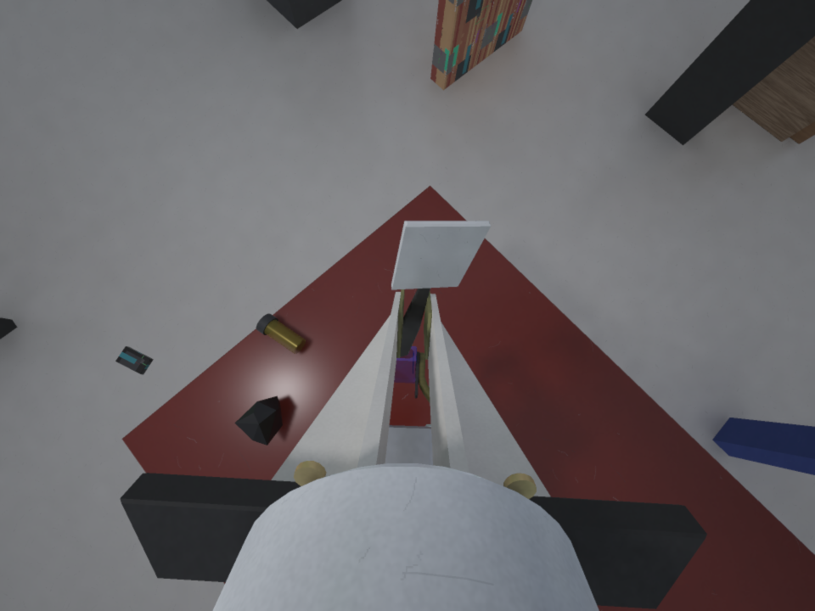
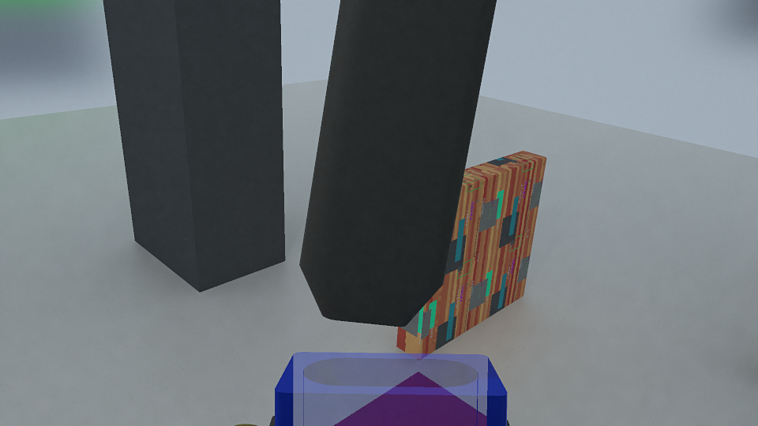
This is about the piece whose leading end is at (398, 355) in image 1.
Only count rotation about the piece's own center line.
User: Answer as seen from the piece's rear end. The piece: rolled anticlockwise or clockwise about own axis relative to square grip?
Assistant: anticlockwise
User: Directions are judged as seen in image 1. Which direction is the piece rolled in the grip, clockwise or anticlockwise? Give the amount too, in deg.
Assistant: anticlockwise, 11.9 degrees
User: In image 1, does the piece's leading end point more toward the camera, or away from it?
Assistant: away
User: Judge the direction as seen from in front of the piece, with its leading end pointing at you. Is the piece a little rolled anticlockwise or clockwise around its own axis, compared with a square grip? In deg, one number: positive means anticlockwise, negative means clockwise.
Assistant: -11.9
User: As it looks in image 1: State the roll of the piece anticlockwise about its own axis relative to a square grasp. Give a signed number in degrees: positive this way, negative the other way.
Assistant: 11.9
